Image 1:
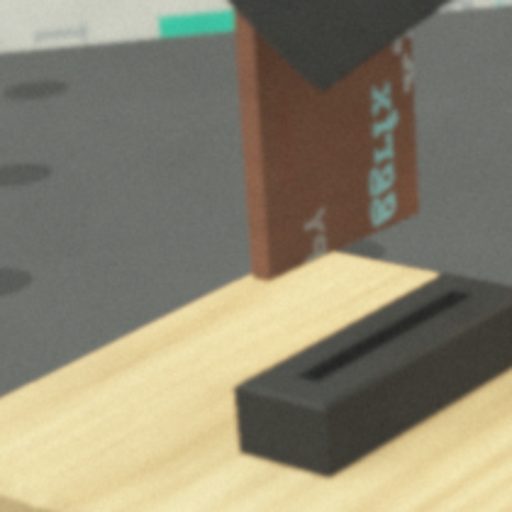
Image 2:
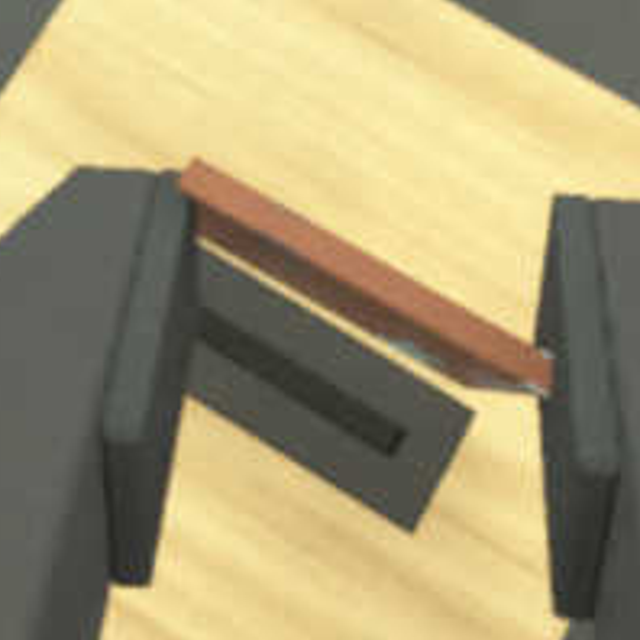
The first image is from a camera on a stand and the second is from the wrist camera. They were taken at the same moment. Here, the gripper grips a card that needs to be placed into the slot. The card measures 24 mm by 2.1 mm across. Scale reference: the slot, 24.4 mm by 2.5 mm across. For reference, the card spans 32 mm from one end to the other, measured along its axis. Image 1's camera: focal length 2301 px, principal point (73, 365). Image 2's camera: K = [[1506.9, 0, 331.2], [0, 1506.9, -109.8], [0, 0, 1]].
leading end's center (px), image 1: (338, 245)
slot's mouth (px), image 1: (387, 334)
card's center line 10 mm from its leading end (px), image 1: (332, 144)
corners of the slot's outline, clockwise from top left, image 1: (295, 376), (452, 290), (473, 294), (317, 382)
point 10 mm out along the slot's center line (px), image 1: (381, 234)
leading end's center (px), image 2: (332, 297)
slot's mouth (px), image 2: (268, 364)
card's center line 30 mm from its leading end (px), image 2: (365, 276)
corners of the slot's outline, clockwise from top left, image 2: (148, 271), (409, 431), (393, 460), (131, 299)
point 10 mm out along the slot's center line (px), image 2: (265, 363)
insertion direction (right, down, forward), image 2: [-0.01, 0.30, 0.95]
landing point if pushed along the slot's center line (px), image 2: (331, 301)
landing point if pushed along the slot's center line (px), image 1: (343, 314)
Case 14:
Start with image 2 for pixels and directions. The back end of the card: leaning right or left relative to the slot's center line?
right
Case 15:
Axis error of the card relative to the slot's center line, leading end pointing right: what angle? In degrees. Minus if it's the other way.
-2.8
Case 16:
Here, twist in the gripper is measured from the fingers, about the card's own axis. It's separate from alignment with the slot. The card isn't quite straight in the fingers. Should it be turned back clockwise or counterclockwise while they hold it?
It should be turned back counterclockwise, 24.9 degrees.
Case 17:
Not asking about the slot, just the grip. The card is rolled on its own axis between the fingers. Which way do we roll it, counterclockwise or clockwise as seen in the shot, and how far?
Counterclockwise, 24.9°
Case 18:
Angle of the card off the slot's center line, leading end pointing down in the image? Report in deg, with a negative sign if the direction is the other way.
-0.2
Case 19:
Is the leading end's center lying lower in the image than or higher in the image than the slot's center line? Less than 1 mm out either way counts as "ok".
higher
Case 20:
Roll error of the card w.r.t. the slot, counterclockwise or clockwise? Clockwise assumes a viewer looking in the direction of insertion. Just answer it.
counterclockwise
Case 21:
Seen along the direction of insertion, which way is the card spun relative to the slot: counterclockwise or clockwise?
It's spun counterclockwise.
